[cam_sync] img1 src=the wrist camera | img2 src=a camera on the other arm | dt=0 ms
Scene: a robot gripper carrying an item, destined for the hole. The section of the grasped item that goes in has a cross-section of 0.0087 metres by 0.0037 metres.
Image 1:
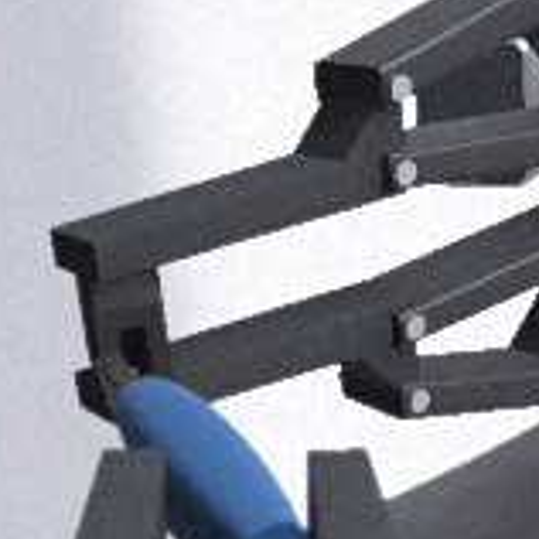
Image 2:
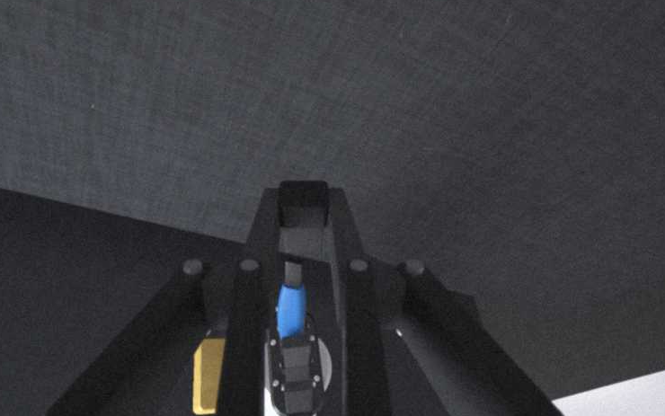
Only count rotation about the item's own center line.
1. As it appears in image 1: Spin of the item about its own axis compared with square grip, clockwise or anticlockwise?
Anticlockwise

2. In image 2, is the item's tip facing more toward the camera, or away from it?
Toward
